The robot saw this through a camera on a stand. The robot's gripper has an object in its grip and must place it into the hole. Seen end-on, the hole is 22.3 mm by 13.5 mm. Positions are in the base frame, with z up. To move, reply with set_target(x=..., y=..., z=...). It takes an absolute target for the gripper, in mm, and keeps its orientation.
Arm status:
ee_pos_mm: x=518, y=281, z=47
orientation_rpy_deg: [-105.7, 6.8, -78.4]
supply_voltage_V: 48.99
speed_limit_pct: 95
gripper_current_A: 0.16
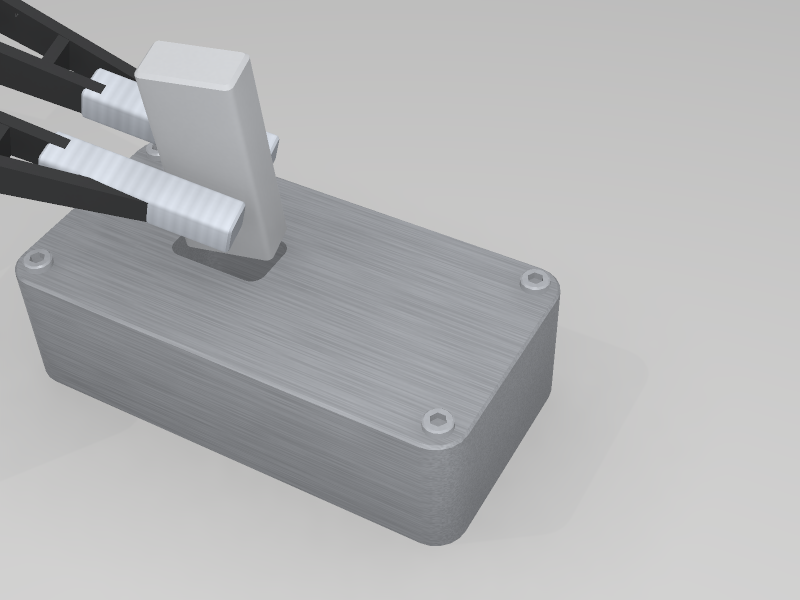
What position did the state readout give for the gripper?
x=518, y=281, z=47
